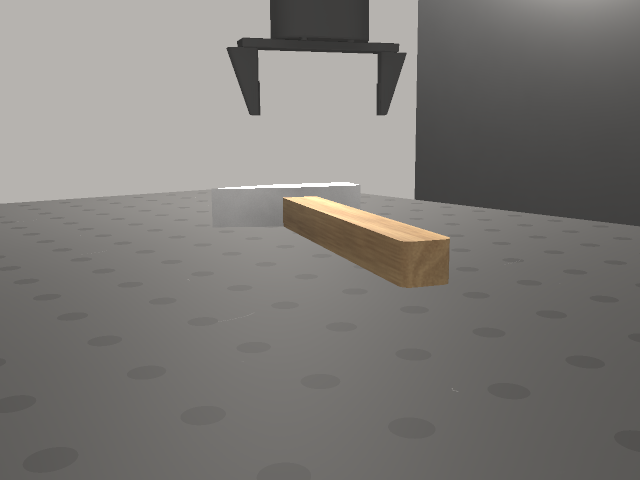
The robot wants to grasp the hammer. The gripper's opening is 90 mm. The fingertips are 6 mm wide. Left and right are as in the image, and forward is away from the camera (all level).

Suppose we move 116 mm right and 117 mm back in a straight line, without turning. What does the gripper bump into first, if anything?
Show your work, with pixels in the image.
Path of the gripper's tip: (320, 115) to (533, 110)
Height above the table: 88 mm to 88 mm
Nothing is in the way.
Answer: Nothing
